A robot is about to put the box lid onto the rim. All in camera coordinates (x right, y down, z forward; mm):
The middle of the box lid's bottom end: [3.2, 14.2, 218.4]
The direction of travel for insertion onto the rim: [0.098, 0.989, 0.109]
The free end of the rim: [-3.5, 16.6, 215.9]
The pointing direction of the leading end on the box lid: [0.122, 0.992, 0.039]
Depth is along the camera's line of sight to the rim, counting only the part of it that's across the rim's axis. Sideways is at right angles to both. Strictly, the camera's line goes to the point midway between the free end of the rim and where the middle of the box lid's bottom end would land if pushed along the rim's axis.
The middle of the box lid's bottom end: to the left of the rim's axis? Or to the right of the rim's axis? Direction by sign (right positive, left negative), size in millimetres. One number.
6.9
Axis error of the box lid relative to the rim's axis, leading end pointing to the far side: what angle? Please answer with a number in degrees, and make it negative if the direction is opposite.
-4
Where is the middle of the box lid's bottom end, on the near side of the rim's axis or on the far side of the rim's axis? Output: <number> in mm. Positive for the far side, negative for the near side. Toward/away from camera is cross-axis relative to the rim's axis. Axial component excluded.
2.6
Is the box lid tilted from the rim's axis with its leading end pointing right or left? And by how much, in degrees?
right, 1 degree
